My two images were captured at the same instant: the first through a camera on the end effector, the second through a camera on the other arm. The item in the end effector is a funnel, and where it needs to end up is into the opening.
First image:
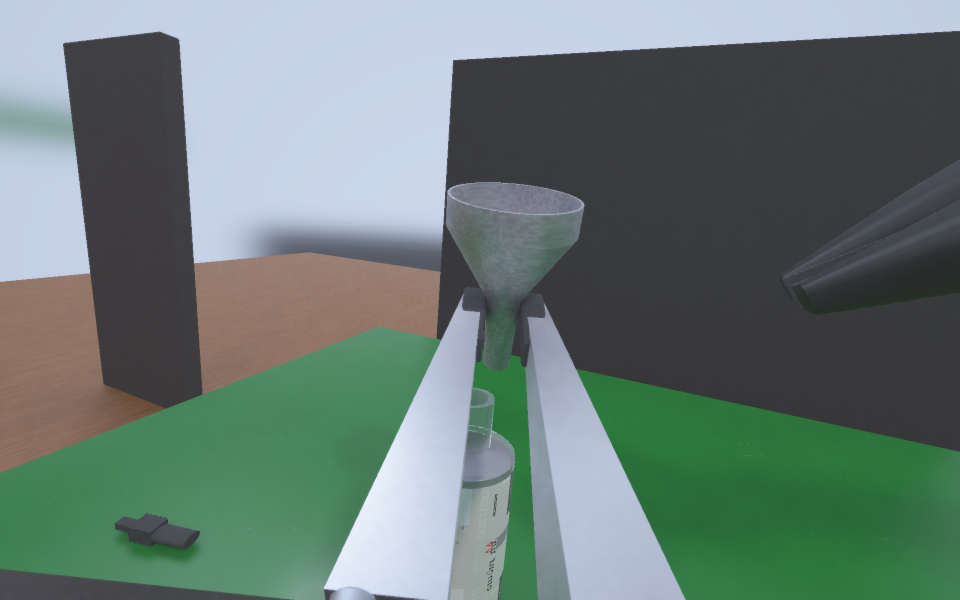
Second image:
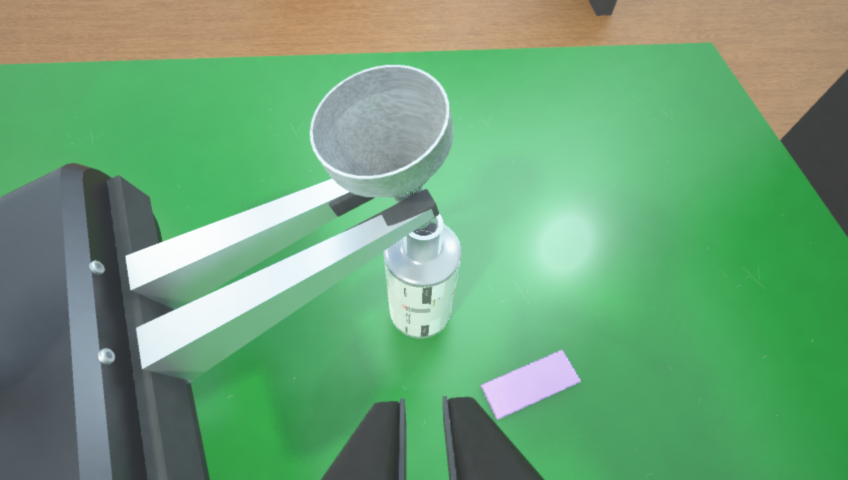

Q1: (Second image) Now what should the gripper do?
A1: Tilt the funnel's top 12 deg right and 7 deg away from the camera, pivoting on its leading end. Shift the funnel 1.7 mm right and 10.1 mm away from the camera. Then push it straight in.
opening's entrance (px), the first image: [471, 396]
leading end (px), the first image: [496, 362]
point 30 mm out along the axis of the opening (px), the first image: [477, 325]
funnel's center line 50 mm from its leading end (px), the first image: [510, 235]
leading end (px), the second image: [419, 218]
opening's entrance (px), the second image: [423, 223]
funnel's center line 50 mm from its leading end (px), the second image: [389, 145]
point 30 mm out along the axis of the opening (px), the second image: [424, 181]
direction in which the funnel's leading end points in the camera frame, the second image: [0.19, 0.43, 0.88]
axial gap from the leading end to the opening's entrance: 17.6 mm
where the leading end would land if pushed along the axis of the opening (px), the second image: [419, 241]
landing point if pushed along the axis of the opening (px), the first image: [492, 405]

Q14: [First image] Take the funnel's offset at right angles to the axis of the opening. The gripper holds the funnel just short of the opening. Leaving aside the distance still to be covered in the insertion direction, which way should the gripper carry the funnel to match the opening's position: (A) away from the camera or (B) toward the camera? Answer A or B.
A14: A

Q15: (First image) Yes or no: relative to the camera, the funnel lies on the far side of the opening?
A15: No

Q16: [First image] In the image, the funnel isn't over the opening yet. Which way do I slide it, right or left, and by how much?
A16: Left, 8.3 mm
